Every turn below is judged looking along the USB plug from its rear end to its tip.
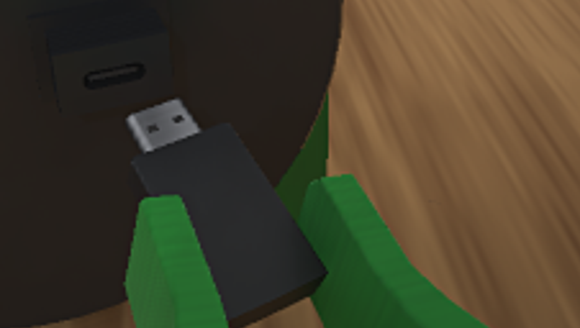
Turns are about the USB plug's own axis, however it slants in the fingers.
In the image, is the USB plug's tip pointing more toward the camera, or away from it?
Away
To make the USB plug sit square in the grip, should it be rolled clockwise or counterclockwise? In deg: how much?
Clockwise, 5 deg
